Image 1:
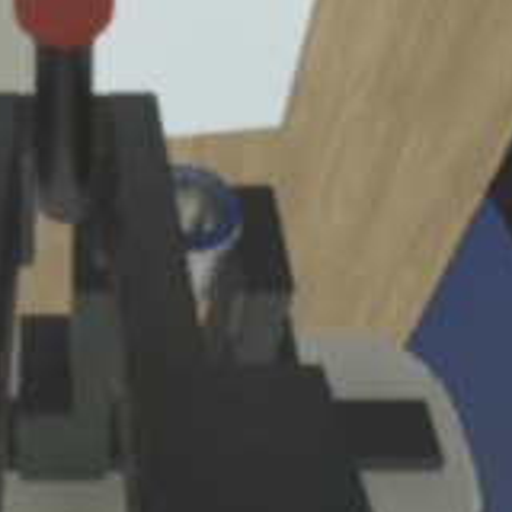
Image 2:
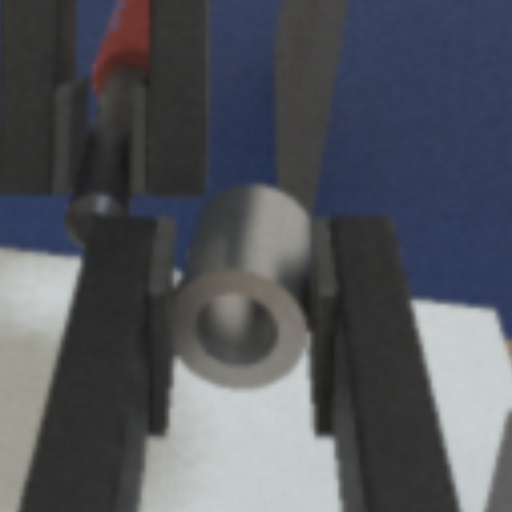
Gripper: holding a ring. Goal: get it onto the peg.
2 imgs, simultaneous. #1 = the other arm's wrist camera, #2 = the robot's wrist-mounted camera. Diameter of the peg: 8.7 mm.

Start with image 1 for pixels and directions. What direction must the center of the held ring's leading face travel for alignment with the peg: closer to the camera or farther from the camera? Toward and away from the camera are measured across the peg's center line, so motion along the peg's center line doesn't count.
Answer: Closer
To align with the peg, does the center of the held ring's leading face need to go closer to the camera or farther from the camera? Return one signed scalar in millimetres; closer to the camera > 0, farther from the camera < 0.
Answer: 3
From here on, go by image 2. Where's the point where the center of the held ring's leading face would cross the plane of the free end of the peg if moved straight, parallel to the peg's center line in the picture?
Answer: (254, 234)
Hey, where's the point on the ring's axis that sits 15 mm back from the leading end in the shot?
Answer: (240, 308)
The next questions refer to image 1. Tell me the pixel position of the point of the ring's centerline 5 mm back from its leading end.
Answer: (186, 221)
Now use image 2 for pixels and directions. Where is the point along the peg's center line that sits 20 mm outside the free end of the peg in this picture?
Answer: (70, 324)
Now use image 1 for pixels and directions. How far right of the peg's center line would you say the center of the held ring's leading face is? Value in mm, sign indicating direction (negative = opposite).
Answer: 21
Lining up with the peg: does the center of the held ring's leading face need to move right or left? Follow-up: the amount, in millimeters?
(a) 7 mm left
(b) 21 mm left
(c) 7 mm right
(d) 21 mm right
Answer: b
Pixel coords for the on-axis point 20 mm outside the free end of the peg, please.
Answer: (63, 266)
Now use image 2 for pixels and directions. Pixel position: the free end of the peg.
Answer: (94, 229)
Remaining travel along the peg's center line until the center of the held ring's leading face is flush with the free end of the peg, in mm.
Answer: 1 mm
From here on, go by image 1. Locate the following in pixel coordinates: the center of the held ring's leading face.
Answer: (192, 204)
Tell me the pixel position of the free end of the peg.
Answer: (63, 204)
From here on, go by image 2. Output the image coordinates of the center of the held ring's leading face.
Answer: (254, 238)
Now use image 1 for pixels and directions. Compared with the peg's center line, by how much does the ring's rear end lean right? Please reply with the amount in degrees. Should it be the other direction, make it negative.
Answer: -6.7
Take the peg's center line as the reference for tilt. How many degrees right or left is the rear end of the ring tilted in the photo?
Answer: 6.7° left.
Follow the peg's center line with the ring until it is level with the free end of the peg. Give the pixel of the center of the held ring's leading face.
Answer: (193, 201)
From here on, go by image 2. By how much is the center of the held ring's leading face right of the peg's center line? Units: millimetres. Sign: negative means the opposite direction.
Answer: 22
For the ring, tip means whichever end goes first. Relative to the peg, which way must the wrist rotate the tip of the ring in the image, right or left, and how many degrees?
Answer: Left, 6.7 degrees
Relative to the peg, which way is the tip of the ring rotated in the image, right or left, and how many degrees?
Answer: Right, 6.7 degrees
